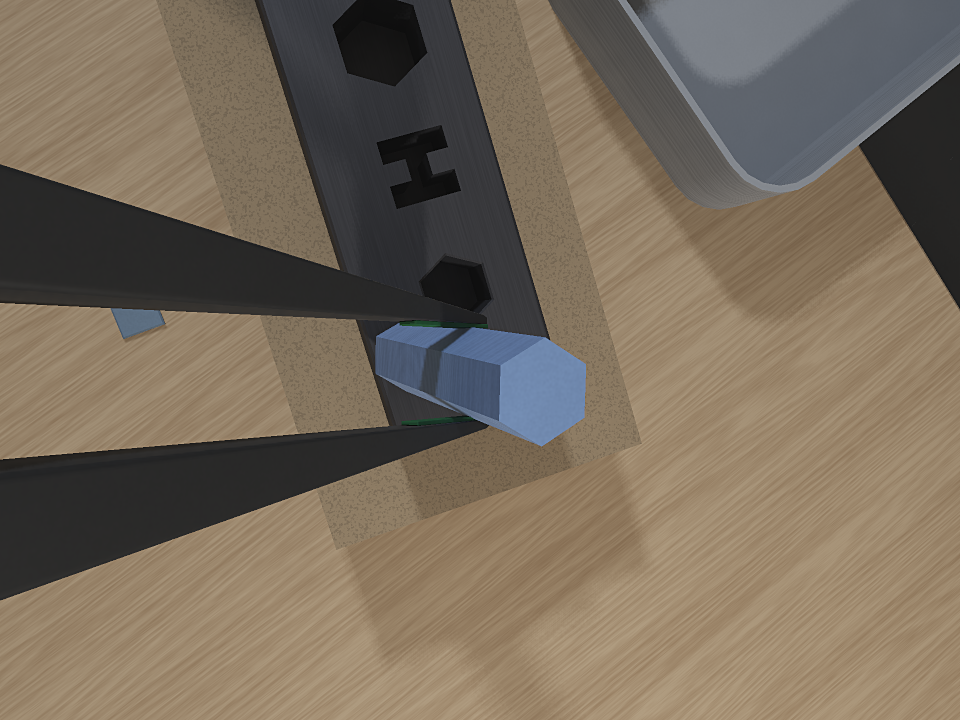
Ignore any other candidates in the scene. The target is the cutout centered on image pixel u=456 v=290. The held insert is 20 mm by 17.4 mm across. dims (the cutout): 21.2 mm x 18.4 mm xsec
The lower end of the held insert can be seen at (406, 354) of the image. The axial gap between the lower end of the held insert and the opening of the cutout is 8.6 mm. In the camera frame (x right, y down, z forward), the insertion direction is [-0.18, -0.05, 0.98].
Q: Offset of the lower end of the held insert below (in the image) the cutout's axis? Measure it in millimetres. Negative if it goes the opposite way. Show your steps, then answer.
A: Tip at (406, 354), cutout at (456, 290)
Gap along the axis ≈ 8.6 mm
Pushed straight in, it lands at (403, 353)
Its miss has a component of 62.6 px toward the bottom of the picture
Scale that way ≈ 3.51 px/mm
Offset = 62.6 / 3.51 = 17.8 mm
=> 17.8
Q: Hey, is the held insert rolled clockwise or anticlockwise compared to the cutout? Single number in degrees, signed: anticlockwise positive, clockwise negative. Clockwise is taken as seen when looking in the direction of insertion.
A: -18
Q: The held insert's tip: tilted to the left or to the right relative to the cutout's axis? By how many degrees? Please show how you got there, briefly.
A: Tip at (406, 354)
50 mm back along its center line: (473, 373)
If it were straight, that would be at (428, 364)
The difference has a component of 46.1 px to the right
At about 4.54 px/mm, that's 46.1 / 4.54 = 10.2 mm
Its tail end leans asin(10.2 / 50) = 12° that way, so its tip points to the left
=> Left, 12°
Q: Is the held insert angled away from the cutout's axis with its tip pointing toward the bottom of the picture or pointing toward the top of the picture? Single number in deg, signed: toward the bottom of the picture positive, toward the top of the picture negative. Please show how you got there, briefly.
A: Tip at (406, 354)
50 mm back along its center line: (473, 373)
If it were straight, that would be at (428, 364)
The difference has a component of 9.6 px toward the bottom of the picture
At about 4.58 px/mm, that's 9.6 / 4.58 = 2.1 mm
Its tail end leans asin(2.1 / 50) = 2° that way, so its tip points toward the top of the picture
=> -2
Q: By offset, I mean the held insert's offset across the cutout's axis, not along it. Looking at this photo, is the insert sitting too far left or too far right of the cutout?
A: It's sitting too far left.
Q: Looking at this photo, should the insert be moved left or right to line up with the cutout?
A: It should be moved right.
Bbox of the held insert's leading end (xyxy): [375, 320, 436, 388]
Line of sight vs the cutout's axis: 9°
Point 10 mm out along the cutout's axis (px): (462, 289)
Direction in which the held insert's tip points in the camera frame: [-0.38, -0.09, 0.92]
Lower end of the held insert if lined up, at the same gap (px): (461, 289)
